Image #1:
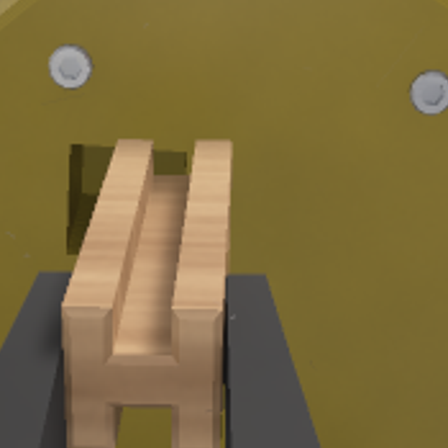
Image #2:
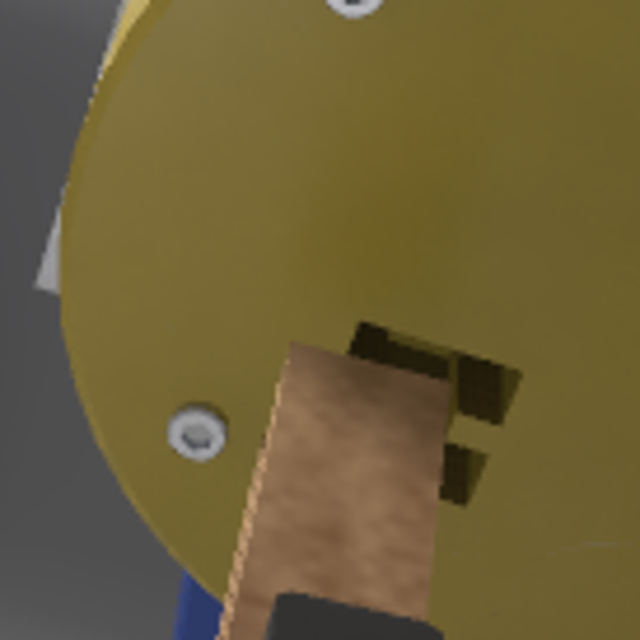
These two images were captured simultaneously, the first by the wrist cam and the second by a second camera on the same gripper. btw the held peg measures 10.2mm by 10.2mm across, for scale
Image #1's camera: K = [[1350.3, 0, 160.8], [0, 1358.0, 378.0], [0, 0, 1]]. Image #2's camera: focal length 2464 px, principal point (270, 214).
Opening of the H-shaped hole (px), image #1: (125, 204)
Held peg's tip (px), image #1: (175, 193)
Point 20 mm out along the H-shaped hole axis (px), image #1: (113, 280)
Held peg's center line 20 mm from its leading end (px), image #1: (161, 270)
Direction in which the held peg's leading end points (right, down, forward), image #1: [0.06, -0.42, 0.90]
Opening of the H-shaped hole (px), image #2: (414, 415)
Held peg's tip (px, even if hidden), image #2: (352, 423)
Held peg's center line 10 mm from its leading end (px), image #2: (336, 515)
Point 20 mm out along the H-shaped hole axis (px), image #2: (401, 589)
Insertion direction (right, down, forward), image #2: [0.09, -0.46, 0.88]
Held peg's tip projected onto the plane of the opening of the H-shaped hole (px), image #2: (362, 333)
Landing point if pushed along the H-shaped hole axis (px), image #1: (177, 156)
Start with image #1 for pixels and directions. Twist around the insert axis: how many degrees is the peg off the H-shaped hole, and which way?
4°, counterclockwise
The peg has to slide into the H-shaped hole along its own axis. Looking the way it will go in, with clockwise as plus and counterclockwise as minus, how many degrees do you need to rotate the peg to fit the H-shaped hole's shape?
+4°
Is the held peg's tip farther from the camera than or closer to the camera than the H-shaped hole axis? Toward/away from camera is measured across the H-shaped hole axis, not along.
Closer
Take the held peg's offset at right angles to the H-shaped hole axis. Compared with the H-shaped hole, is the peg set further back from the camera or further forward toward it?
Further forward
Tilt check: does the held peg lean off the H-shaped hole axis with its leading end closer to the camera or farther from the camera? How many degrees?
1 degree farther
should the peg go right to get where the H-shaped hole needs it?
no
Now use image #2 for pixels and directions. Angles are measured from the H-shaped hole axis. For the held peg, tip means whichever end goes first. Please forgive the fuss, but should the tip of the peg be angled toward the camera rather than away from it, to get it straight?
No
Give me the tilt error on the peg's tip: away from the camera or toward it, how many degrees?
Toward the camera, 2°
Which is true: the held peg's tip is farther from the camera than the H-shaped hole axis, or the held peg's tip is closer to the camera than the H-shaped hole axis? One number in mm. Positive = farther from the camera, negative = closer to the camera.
-6
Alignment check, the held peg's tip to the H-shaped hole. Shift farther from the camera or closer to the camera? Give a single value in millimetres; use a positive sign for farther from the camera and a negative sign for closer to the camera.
6
